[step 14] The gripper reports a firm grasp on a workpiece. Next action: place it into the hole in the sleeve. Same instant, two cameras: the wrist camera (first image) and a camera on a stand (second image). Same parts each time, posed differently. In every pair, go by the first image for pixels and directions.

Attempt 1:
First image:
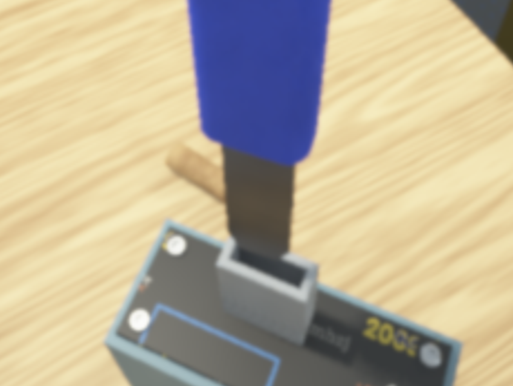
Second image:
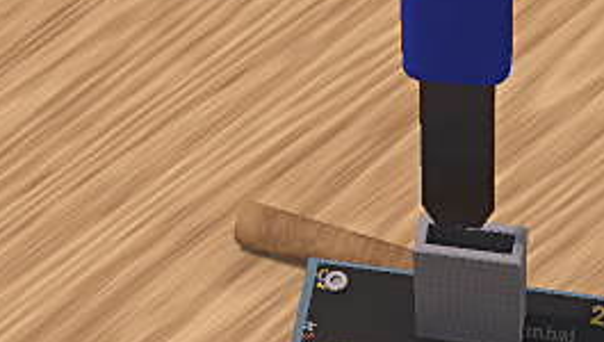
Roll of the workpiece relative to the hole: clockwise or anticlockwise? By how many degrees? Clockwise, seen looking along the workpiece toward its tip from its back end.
3.4 degrees anticlockwise

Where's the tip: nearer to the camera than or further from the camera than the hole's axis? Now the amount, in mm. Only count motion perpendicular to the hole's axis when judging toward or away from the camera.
1.3 mm further

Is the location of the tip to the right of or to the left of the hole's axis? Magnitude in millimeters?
2.4 mm left

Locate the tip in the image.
[258, 252]

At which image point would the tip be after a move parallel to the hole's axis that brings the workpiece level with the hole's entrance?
[258, 259]

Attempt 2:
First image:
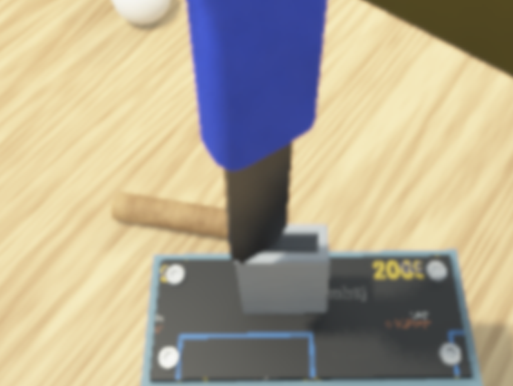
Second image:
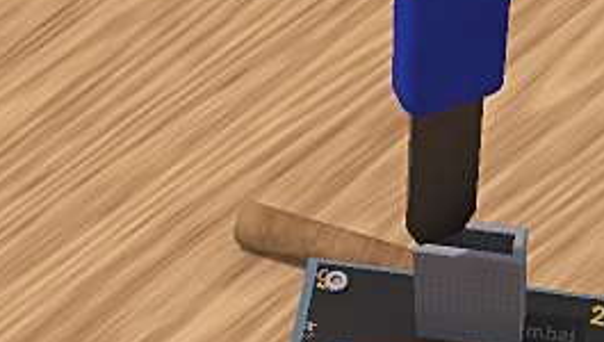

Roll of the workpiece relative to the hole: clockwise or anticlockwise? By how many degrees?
31.5 degrees anticlockwise

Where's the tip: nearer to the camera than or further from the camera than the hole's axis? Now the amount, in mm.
5.5 mm nearer

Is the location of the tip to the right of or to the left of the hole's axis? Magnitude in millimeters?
6.3 mm left

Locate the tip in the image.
[258, 252]

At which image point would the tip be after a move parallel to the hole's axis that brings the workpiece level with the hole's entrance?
[259, 264]

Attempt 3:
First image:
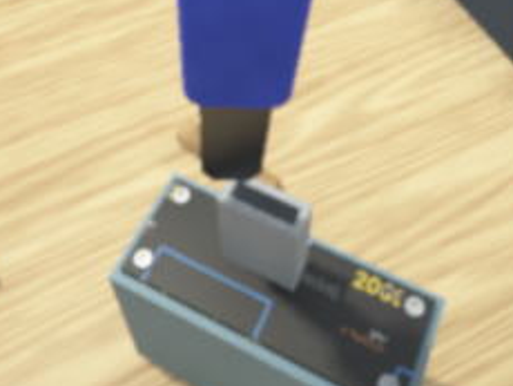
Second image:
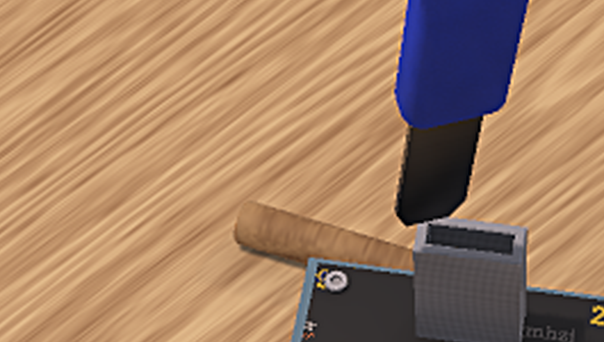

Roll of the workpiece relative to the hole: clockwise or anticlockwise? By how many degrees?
26.2 degrees anticlockwise

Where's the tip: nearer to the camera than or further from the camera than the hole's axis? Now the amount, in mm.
2.4 mm further

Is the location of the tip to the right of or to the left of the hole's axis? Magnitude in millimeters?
9.4 mm left

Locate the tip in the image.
[230, 179]

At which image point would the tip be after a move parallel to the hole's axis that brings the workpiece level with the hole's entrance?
[231, 194]

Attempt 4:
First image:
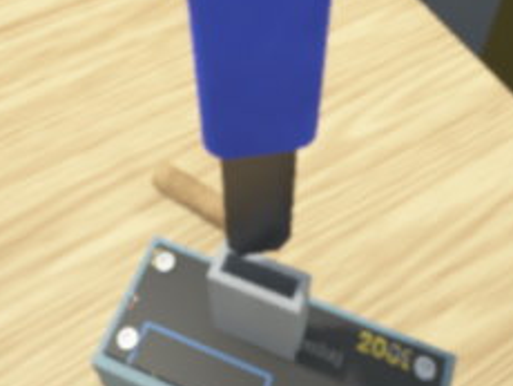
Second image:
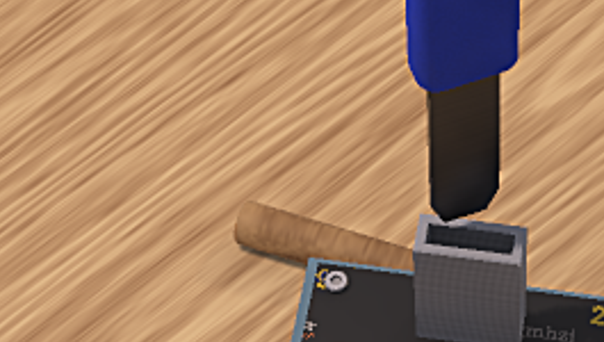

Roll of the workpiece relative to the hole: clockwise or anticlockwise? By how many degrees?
29.8 degrees anticlockwise

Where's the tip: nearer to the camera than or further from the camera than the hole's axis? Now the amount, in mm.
4.3 mm further

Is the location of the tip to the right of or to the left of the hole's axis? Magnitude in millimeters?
0.3 mm left

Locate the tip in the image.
[258, 252]

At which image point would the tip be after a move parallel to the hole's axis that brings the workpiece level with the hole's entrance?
[258, 258]

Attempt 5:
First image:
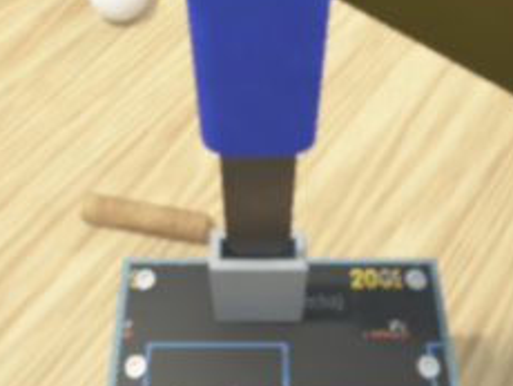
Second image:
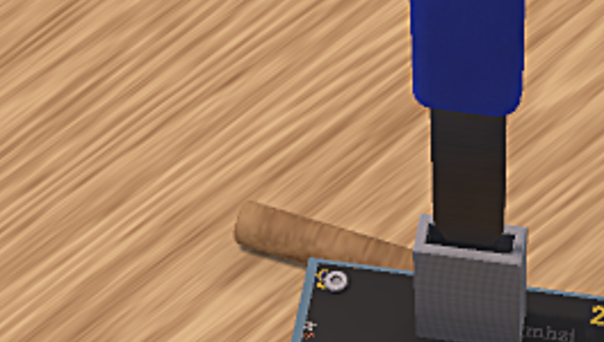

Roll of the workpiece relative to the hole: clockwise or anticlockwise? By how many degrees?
0.0 degrees

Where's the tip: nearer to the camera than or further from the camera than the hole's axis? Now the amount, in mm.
1.4 mm nearer

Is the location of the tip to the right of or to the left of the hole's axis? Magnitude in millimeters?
0.0 mm

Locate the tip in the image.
[258, 253]

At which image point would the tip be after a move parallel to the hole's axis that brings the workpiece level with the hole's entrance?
[258, 254]
